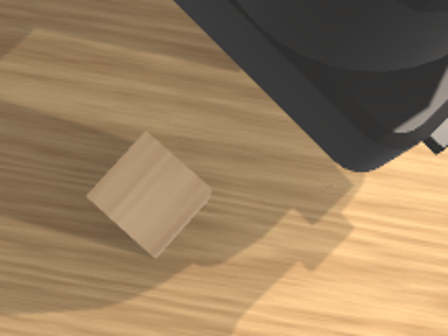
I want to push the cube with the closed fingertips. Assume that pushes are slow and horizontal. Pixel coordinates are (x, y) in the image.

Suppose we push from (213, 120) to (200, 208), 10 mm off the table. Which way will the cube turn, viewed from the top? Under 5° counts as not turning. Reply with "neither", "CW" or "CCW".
CW

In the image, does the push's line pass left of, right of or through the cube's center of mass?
Right of it
